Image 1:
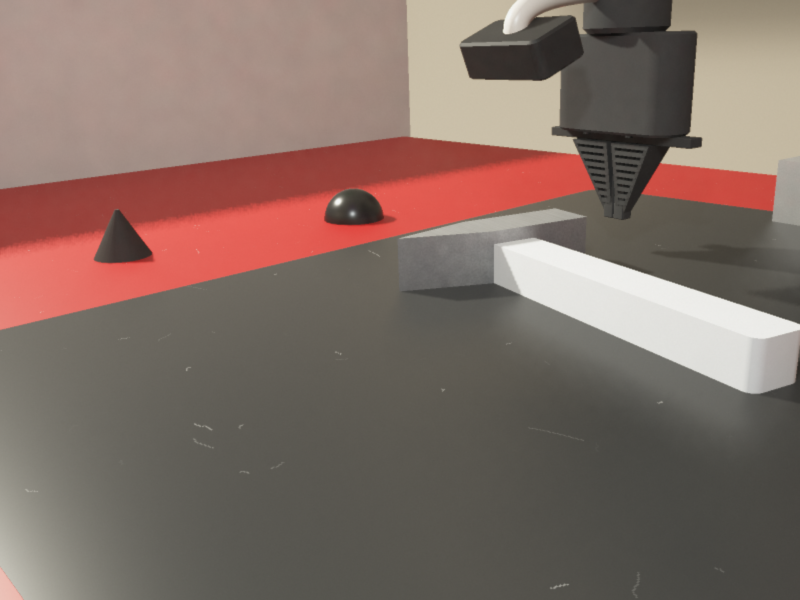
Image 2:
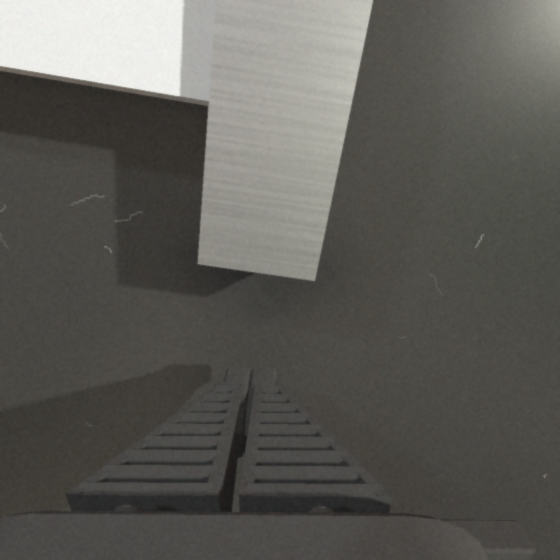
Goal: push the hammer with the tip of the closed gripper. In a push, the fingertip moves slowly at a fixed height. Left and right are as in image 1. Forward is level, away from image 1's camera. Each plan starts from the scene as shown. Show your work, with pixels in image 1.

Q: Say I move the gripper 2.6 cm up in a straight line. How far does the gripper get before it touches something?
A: Path of the gripper's tip: [617, 217] to [618, 178]
Height above the table: 2.3 cm to 4.9 cm
Nothing is in the way.
Answer: All the way

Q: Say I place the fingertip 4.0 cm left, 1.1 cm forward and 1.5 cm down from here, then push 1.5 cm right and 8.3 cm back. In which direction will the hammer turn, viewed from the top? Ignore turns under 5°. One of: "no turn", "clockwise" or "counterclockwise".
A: Center of mass: [514, 251]
Path: [552, 237] to [604, 269]
Looking along the push, its line passes 4.6 cm left of the center of mass.
Pushing on the left turns it clockwise.
Answer: clockwise
